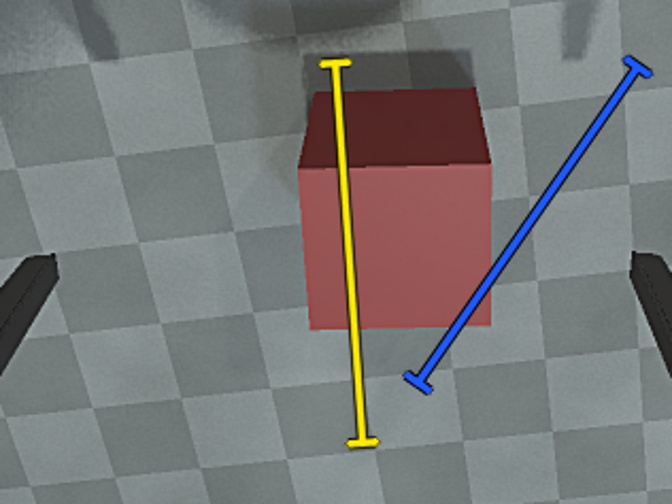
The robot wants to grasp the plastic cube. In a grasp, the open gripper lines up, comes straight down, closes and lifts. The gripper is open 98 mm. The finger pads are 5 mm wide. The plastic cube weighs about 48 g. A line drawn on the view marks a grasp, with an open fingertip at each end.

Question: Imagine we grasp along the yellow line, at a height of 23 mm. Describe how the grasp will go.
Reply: It's held firmly, and lifts cleanly.
